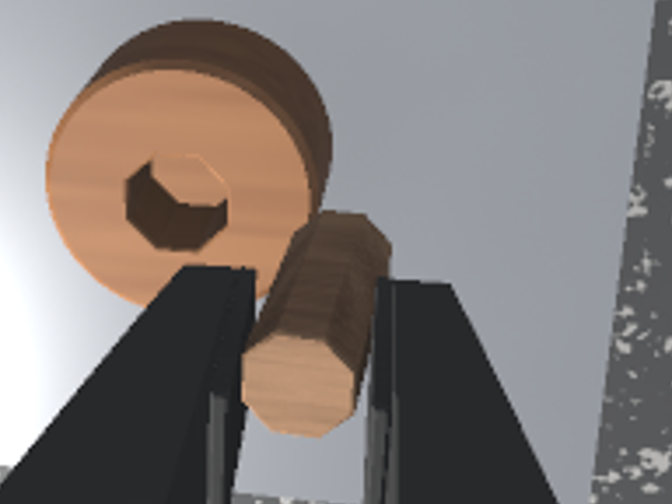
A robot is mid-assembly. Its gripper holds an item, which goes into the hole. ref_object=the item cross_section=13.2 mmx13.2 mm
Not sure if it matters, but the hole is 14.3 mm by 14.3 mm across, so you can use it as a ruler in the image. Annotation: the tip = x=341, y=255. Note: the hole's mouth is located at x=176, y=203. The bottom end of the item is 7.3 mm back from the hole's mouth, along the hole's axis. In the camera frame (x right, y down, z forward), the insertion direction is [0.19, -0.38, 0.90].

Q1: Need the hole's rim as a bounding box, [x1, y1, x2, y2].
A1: [127, 156, 226, 250]
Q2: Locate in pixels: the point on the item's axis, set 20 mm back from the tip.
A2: x=318, y=323
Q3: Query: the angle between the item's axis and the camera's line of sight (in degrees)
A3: 26
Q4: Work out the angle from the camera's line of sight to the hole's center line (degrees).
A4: 26
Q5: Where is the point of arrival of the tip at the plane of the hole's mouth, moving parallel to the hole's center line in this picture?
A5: x=346, y=233
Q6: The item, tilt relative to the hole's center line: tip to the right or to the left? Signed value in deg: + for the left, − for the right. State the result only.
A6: -3
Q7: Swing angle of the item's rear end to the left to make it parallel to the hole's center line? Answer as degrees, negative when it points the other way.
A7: -3
